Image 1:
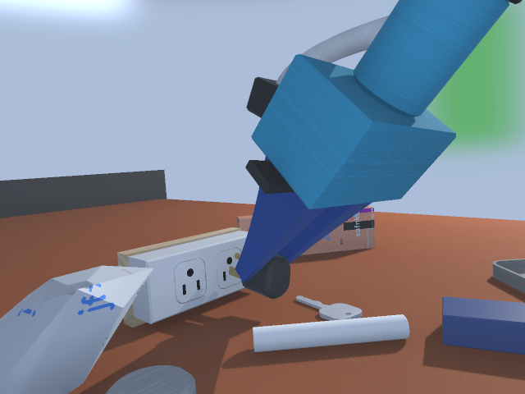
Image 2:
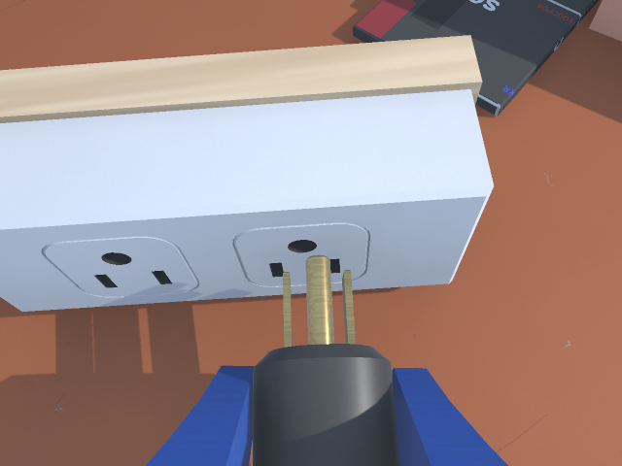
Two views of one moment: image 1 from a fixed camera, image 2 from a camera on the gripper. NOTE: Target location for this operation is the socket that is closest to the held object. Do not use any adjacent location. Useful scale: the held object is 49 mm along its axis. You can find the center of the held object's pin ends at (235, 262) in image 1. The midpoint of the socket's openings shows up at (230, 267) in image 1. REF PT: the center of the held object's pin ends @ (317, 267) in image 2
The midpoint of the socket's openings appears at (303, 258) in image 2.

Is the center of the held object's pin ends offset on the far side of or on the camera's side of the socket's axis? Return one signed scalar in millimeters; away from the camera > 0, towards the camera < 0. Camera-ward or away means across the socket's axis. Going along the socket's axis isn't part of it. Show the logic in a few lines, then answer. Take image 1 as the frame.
Image 1: tip at (235, 262), socket at (230, 267)
Image 2: tip at (317, 267), socket at (303, 258)
Let g be the gap along the axis, d the offset away from image 1's camera, and s the offset downward in image 1
s ≈ -5.1 mm
In image 1 it looks 3.6 mm out along the axis: 0.68 g + 0.73 d + 0.01 s = 3.6
In image 2 it looks 2.6 mm across the axis (right is positive): 0.95 d - 0.33 s = 2.6
Solving: g = 4.3 mm, d = 1.0 mm
Final answer: +1.0

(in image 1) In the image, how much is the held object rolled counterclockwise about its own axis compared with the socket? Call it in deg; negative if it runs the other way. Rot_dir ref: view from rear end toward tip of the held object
-3

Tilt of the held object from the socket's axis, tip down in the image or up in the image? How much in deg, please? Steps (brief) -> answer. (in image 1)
Tip at (235, 262)
30 mm back along its center line: (262, 272)
If it were straight, that would be at (262, 267)
The difference has a component of 4.6 px down in the image
At about 1.36 px/mm, that's 4.6 / 1.36 = 3.4 mm
Its rear end leans asin(3.4 / 30) = 7° that way, so its tip points up in the image
Final answer: Up, 7°
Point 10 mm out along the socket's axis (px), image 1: (238, 269)
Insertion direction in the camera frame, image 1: [-0.73, -0.01, 0.69]
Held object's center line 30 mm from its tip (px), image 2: (323, 421)
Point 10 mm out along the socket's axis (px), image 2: (306, 302)
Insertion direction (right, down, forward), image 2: [-0.05, -0.88, 0.46]
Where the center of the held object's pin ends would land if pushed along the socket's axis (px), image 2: (315, 248)
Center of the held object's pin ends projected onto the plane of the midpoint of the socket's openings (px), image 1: (232, 261)

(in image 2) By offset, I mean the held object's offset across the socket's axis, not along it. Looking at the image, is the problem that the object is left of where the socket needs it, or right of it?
It's right of it.

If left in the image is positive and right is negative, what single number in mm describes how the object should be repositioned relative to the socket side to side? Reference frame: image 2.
+2.6 mm

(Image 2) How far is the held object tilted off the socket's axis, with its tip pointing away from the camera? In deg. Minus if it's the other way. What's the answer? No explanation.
-7
